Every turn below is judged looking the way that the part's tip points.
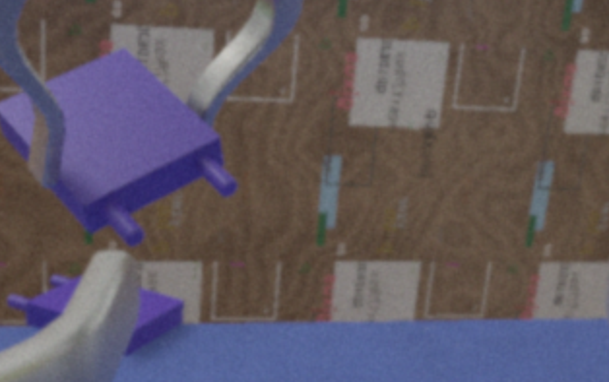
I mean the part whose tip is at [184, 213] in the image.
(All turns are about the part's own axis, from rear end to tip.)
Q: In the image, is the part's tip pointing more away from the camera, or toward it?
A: Toward

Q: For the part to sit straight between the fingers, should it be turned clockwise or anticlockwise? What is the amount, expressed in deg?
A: Anticlockwise, 22.1 degrees

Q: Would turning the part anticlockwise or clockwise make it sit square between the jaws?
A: Anticlockwise
